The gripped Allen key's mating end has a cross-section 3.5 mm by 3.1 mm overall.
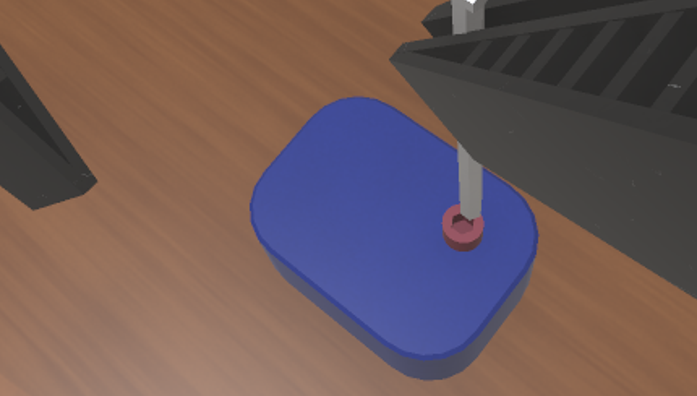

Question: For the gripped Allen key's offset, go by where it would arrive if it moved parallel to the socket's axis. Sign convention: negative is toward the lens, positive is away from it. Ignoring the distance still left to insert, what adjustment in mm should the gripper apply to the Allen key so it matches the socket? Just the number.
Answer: 0.9

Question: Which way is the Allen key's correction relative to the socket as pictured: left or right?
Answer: Left

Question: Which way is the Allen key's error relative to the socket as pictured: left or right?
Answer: Right
